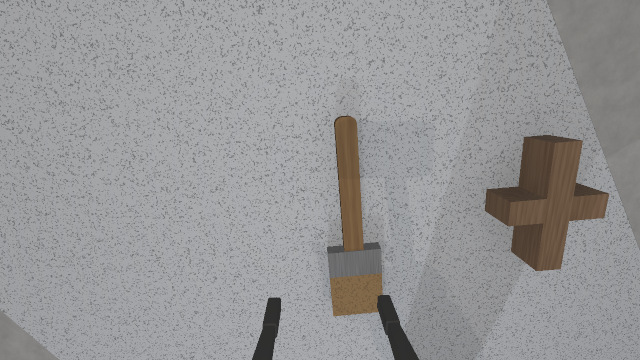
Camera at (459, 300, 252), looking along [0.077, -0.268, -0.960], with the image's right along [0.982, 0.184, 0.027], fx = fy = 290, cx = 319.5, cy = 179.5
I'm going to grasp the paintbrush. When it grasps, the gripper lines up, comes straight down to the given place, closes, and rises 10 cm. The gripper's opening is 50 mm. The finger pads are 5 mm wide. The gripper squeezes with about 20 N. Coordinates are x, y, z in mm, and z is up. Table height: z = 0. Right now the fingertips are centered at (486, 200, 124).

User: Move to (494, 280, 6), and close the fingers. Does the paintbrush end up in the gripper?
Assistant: Yes

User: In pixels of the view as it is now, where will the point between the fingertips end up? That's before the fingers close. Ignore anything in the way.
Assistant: (348, 128)

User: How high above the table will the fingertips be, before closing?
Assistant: 6 mm
